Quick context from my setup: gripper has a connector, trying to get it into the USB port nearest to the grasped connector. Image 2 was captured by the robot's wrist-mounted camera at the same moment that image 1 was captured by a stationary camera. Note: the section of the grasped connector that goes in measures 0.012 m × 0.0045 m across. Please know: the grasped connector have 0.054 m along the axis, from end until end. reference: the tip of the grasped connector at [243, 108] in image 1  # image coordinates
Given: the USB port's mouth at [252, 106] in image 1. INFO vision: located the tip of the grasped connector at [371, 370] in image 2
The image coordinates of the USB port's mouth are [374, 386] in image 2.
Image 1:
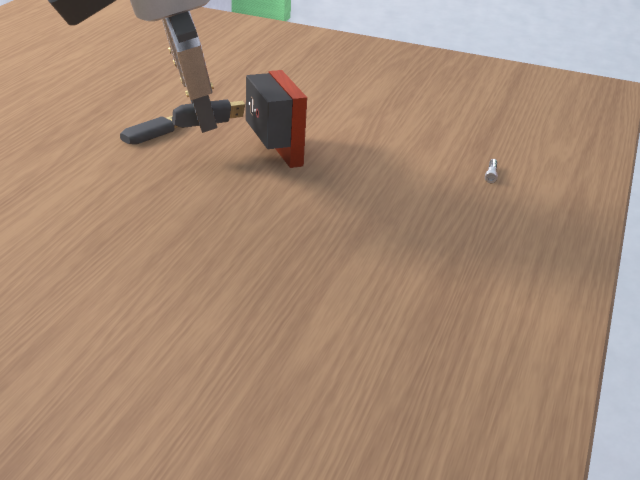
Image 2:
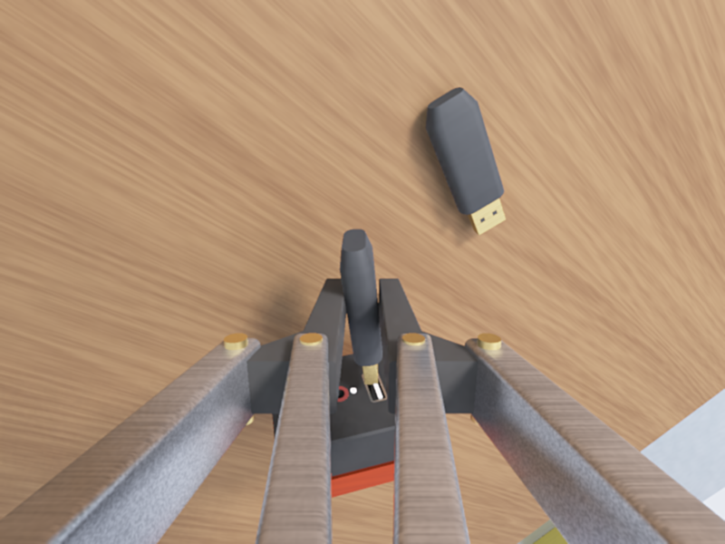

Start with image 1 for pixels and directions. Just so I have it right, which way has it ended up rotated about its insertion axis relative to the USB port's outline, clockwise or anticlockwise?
Clockwise
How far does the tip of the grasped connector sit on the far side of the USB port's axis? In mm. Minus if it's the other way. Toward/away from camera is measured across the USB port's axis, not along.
-0.4
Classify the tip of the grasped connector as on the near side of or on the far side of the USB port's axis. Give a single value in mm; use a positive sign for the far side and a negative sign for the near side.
-0.4
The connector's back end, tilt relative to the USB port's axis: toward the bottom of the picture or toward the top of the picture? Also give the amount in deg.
1° down
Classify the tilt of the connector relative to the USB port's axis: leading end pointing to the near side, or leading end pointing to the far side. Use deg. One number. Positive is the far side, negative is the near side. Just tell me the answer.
6
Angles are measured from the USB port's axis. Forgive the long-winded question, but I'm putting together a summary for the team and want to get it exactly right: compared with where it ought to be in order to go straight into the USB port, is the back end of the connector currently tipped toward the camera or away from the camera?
Toward
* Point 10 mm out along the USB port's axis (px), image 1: [239, 107]
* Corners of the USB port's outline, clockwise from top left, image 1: [251, 97], [253, 99], [252, 115], [250, 112]
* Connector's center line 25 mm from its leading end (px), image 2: [364, 317]
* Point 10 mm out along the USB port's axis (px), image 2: [374, 366]
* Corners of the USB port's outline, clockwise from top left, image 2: [363, 375], [375, 372], [385, 398], [372, 401]
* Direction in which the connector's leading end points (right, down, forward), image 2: [0.10, 0.81, 0.58]
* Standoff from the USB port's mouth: 7.0 mm
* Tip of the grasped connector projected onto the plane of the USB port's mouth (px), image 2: [371, 384]
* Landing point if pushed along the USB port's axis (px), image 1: [252, 107]
